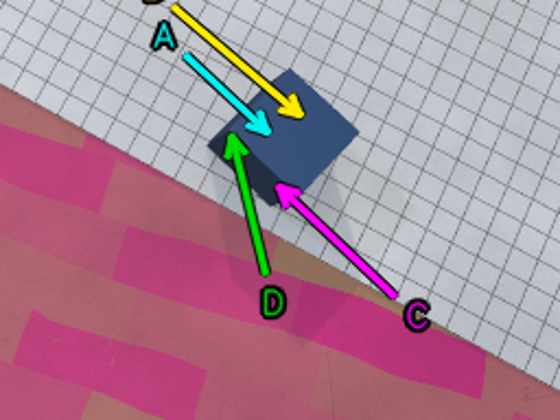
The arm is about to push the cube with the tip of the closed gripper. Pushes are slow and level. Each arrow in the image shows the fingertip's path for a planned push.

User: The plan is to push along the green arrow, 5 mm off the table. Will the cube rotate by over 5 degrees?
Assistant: Yes
